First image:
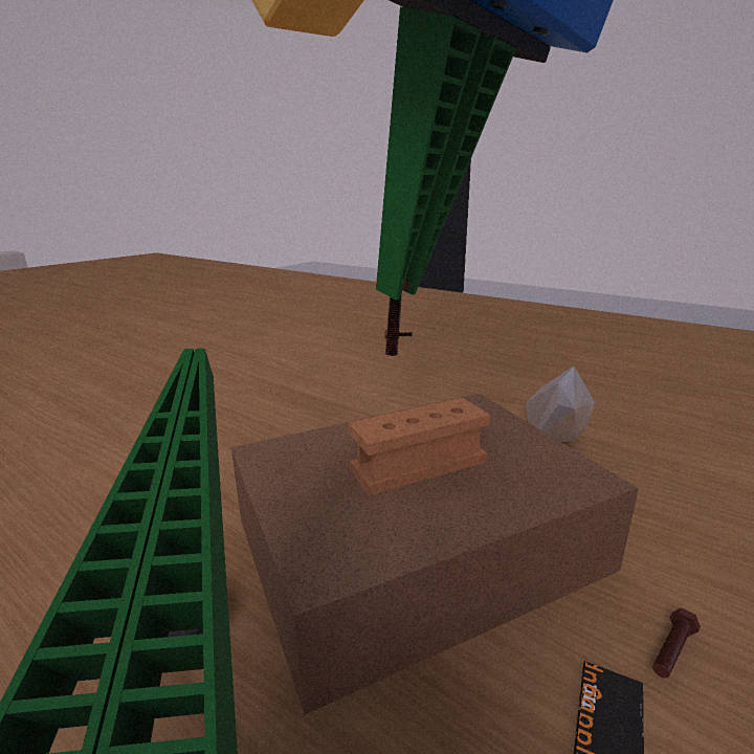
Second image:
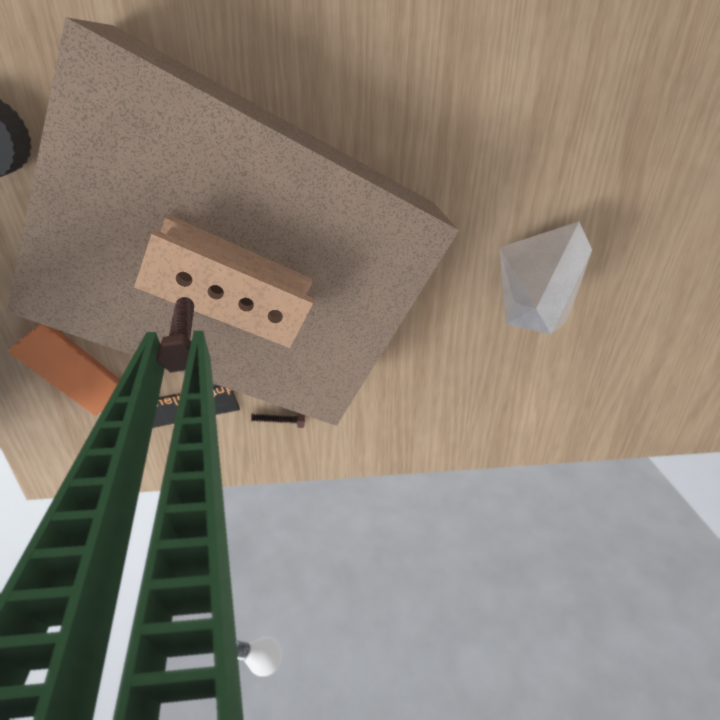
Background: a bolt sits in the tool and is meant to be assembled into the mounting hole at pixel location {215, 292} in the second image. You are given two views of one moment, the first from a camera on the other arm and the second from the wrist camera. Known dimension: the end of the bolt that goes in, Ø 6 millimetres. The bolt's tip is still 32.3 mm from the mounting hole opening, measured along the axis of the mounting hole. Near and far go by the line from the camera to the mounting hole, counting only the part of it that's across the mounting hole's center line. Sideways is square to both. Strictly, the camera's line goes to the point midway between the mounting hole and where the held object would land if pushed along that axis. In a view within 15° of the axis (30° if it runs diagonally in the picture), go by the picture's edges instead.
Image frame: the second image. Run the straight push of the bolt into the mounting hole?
No. Tilt the bolt's back end 6° left and 4° away from the camera, pivoting on its leading end. Move the bolt 8 mm right and 7 mm away from the camera. Then slide it straight in.
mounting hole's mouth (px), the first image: (412, 420)
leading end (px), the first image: (391, 354)
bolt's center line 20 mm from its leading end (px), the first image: (394, 310)
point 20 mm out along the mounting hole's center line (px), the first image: (413, 381)
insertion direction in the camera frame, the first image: [0.01, 0.93, 0.37]
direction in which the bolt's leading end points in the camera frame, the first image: [-0.06, 0.96, 0.27]
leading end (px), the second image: (185, 304)
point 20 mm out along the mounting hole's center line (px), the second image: (207, 314)
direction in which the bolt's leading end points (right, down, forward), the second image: [-0.23, -0.51, 0.83]
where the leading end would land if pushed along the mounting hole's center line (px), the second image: (201, 268)
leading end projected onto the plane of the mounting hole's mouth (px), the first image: (391, 418)
